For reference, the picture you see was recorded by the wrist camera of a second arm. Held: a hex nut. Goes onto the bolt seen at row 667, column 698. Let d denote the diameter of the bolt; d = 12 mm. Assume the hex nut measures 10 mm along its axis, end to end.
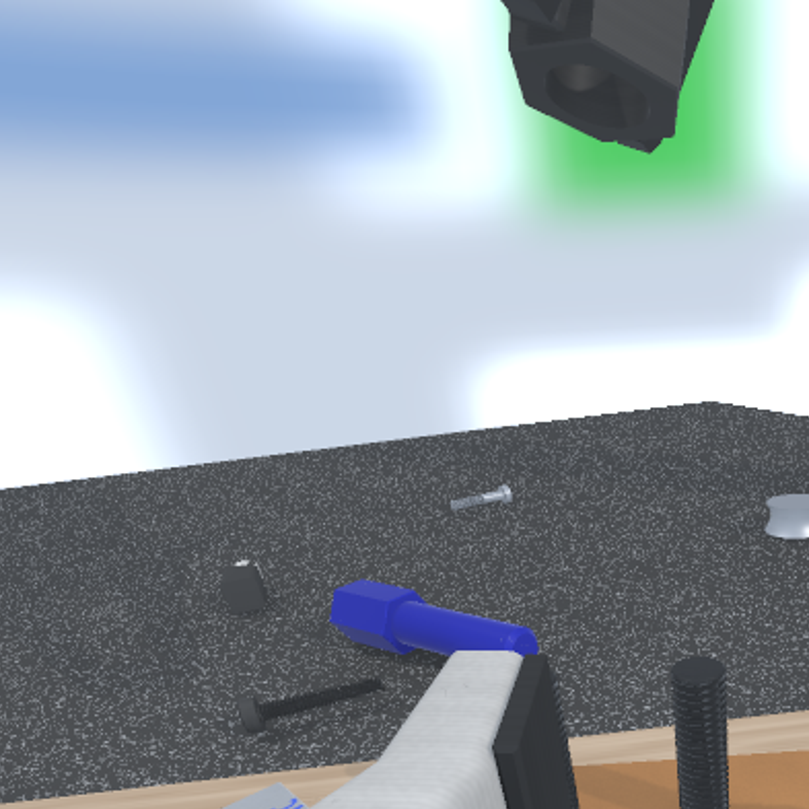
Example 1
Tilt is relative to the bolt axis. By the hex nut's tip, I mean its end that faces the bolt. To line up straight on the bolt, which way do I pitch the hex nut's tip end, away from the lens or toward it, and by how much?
Away from the lens, 13°
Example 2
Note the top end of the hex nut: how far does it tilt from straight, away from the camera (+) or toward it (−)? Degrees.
13°
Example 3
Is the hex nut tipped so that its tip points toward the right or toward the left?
Its tip points toward the left.
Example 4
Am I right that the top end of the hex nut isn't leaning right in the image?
No
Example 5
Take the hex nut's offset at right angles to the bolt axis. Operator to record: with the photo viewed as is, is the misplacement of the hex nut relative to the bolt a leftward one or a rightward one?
Leftward
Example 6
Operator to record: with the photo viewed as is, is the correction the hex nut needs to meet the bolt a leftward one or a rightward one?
Rightward
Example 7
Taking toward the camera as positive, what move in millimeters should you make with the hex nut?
-16.0 mm
